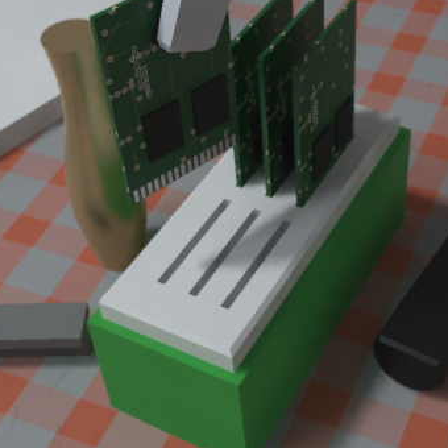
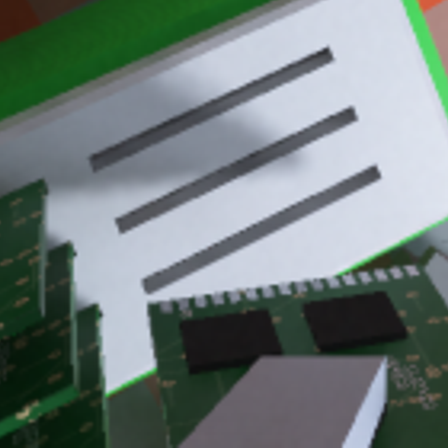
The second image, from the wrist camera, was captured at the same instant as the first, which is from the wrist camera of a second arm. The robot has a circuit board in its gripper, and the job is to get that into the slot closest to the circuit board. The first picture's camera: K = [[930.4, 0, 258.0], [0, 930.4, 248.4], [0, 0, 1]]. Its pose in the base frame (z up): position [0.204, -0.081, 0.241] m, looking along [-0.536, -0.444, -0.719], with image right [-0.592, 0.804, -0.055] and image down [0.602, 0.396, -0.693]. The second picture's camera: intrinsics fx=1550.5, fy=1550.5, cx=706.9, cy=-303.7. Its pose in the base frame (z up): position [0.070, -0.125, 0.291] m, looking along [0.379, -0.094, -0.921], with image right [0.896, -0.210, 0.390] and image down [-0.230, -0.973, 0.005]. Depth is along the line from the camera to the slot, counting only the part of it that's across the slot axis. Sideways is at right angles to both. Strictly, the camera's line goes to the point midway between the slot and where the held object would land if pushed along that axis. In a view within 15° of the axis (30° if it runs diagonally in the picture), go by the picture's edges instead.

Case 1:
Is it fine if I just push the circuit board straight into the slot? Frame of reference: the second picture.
Not yet. Twist the circuit board 21 degrees counterclockwise, as seen from its tail end. Then slide it straight in.
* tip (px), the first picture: (186, 172)
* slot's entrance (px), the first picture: (195, 239)
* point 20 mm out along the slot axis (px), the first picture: (187, 183)
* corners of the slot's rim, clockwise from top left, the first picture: (224, 198), (231, 201), (164, 284), (156, 281)
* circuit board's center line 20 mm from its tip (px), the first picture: (176, 107)
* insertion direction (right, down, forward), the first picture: [0.05, 0.69, 0.72]
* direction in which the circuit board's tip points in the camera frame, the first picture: [0.05, 0.69, 0.72]
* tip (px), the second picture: (288, 288)
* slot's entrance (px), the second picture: (264, 227)
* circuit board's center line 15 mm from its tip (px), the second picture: (306, 333)
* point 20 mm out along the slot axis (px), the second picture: (284, 277)
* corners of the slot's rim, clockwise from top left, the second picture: (140, 280), (376, 163), (382, 178), (146, 295)
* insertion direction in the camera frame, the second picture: [-0.39, -0.01, 0.92]
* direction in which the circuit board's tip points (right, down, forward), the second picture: [-0.39, -0.01, 0.92]
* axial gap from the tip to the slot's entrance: 23.9 mm
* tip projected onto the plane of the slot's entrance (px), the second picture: (264, 227)
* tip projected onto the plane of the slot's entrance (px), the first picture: (195, 239)
